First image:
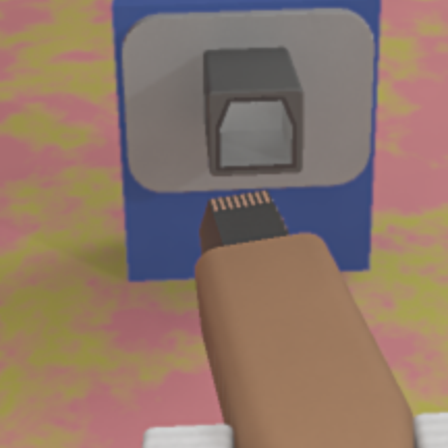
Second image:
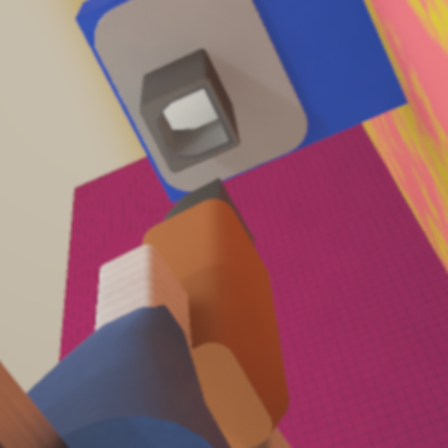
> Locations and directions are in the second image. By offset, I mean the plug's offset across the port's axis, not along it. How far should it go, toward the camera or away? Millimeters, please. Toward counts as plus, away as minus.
+5.1 mm

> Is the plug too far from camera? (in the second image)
Yes

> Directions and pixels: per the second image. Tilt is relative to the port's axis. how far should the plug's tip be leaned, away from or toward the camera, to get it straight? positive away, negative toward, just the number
-6°

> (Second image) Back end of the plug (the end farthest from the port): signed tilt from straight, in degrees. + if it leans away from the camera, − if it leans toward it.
-6°

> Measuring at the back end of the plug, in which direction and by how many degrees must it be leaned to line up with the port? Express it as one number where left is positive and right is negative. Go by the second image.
-2°

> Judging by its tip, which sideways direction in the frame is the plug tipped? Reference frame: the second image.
Right

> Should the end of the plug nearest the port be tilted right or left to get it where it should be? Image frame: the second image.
left

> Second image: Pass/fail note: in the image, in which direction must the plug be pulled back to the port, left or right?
Left

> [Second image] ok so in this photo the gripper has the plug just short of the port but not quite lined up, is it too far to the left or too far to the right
too far to the right

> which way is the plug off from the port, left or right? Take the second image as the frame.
right

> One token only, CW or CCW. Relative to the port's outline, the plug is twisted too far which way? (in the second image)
CCW

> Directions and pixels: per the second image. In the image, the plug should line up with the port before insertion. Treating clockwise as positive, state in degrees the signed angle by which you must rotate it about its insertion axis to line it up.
+4°
